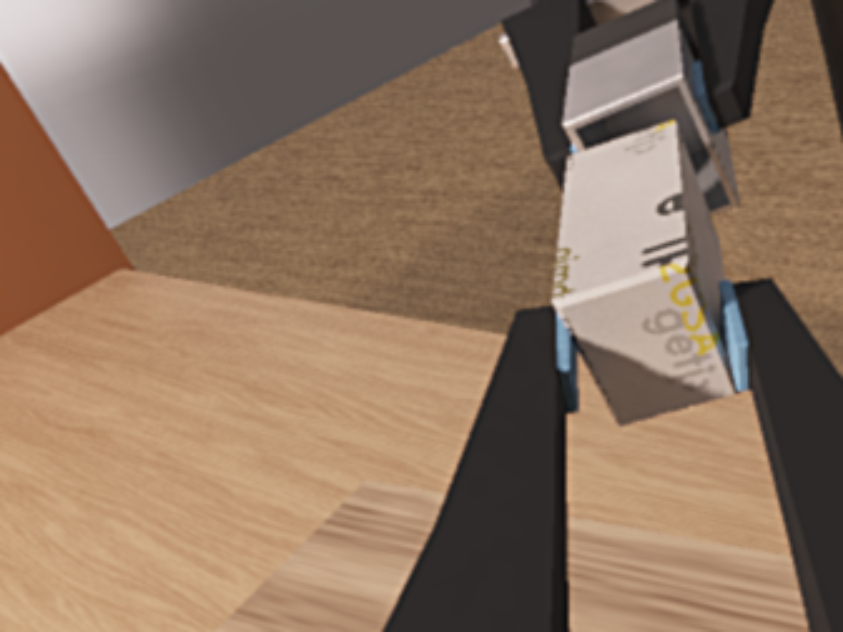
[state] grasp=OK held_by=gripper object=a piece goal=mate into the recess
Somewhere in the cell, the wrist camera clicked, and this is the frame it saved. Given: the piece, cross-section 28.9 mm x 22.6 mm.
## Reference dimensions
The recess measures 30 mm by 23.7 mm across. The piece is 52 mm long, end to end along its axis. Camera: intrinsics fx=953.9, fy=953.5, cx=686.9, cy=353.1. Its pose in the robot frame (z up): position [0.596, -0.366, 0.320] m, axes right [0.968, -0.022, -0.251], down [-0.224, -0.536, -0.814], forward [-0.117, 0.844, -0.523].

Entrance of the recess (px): (655, 167)
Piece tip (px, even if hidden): (646, 196)
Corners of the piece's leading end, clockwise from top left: (574, 156), (671, 123), (713, 234), (623, 263)
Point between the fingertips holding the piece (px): (647, 311)
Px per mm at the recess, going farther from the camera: 4.2
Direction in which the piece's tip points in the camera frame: [-0.05, -0.62, 0.79]
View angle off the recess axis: 27°
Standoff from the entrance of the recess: 10.8 mm

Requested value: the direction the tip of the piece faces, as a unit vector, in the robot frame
[0.00, 0.99, 0.10]

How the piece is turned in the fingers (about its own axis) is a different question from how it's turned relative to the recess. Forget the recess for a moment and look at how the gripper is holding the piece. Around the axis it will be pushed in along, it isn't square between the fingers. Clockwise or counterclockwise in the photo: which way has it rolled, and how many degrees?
counterclockwise, 14 degrees

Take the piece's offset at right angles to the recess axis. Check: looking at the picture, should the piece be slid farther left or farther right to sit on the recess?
Farther right

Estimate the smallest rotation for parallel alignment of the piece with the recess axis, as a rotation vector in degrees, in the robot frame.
[0, 0, 0]

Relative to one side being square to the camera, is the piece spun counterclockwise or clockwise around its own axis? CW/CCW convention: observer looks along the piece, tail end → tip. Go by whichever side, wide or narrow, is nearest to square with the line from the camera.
Counterclockwise

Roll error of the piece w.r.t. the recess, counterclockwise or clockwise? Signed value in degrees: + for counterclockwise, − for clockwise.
-4

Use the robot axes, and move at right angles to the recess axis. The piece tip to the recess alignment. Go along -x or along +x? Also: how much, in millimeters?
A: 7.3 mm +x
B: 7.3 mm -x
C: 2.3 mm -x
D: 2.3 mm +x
D
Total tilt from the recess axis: 0°
